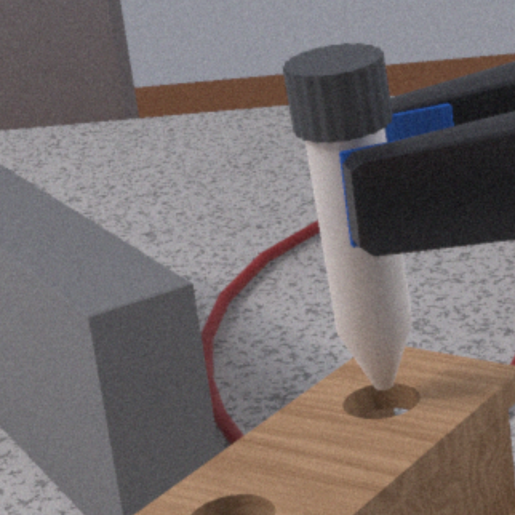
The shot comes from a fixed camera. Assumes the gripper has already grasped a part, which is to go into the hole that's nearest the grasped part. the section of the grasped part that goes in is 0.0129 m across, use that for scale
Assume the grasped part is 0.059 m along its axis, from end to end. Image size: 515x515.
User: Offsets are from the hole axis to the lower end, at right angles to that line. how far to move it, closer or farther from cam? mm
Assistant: farther, 1.1 mm

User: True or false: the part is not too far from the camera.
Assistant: True

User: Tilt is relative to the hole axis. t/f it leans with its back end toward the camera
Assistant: true

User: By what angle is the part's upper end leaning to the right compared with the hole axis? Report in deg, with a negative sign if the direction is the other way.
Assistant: -2

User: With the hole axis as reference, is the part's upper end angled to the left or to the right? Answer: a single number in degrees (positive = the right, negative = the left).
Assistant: -2
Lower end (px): [384, 385]
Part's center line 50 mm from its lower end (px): [341, 112]
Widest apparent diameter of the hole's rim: 78 px
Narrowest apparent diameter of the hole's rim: 35 px
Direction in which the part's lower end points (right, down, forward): [0.13, 0.94, 0.33]
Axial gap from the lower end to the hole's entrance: 3.3 mm
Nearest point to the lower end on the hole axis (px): [379, 383]
